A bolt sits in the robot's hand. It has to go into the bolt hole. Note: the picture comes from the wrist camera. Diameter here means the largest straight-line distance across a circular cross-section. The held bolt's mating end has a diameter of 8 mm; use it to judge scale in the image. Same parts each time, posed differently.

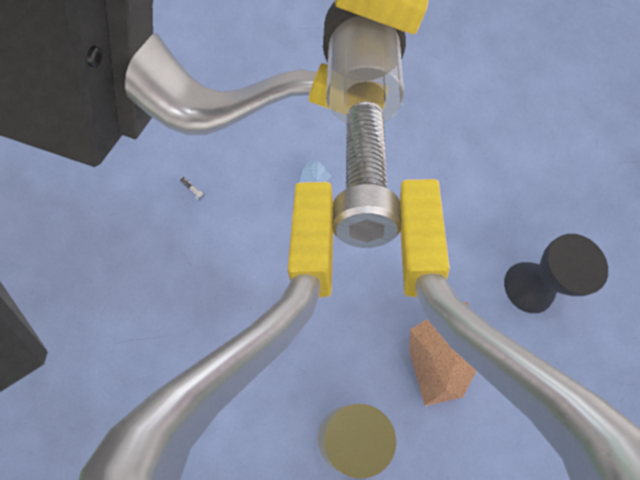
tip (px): (365, 115)
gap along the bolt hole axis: 5.2 mm

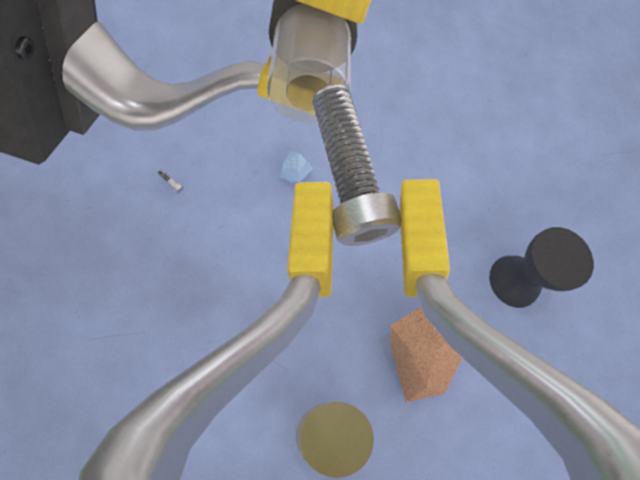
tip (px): (330, 95)
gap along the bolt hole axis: 1.5 mm

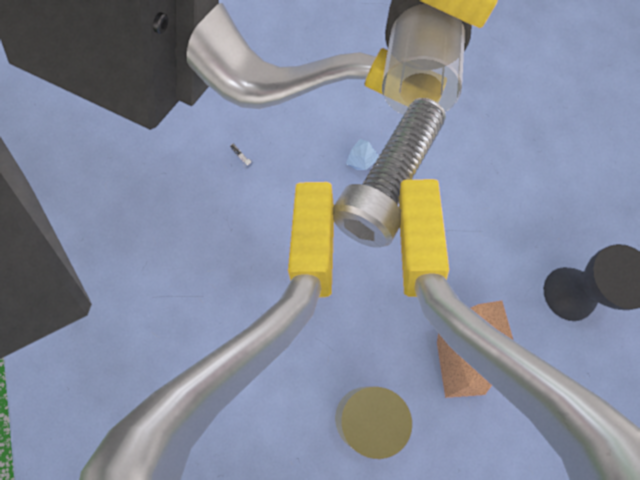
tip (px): (428, 111)
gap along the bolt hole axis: 8.5 mm

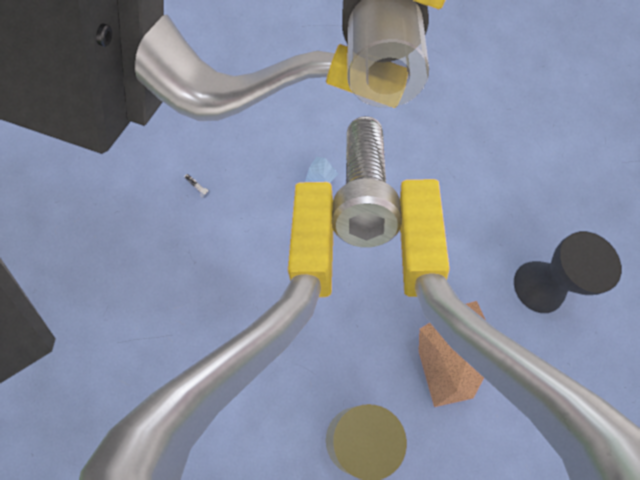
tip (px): (364, 131)
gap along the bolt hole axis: 5.6 mm

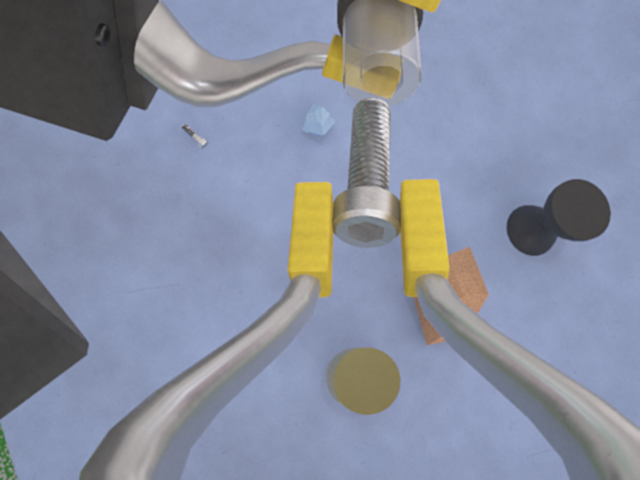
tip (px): (371, 110)
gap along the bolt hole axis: 7.7 mm

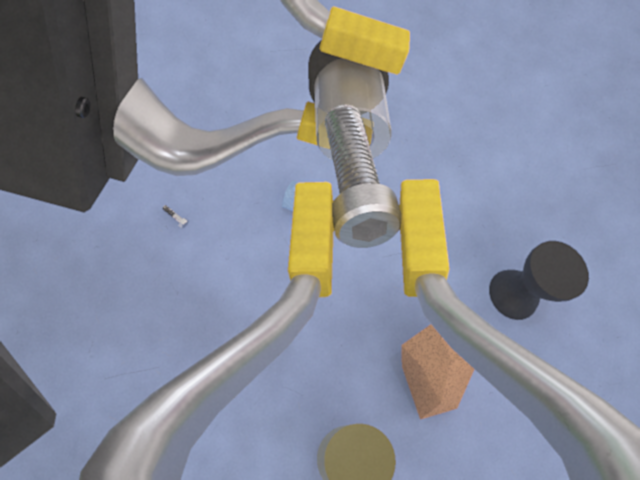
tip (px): (342, 118)
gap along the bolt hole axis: 0.5 mm

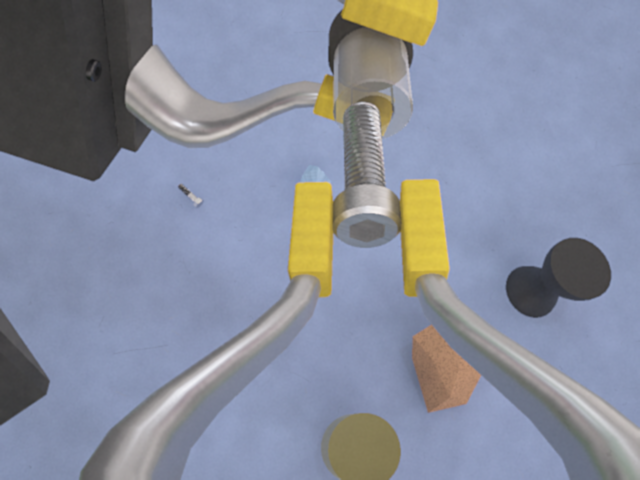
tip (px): (361, 115)
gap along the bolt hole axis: 0.7 mm

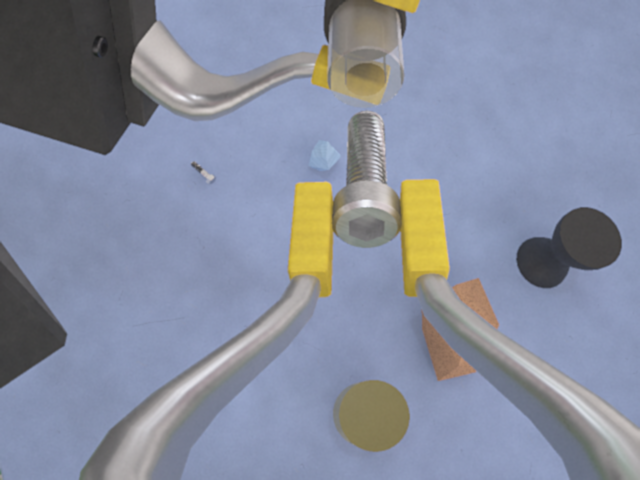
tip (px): (366, 125)
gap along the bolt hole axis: 9.9 mm
